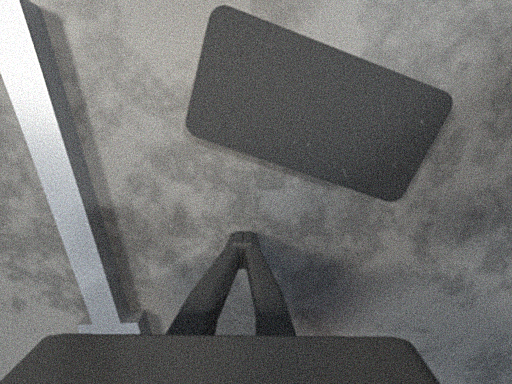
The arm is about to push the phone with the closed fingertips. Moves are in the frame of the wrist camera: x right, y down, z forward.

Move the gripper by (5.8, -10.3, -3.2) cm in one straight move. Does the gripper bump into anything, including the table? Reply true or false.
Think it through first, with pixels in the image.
Path of the gripper's tip: (244, 243) to (339, 82)
Height above the table: 0.5 cm to 0.5 cm
After 5.4 cm, a finger hits the phone at (291, 168).
Answer: true
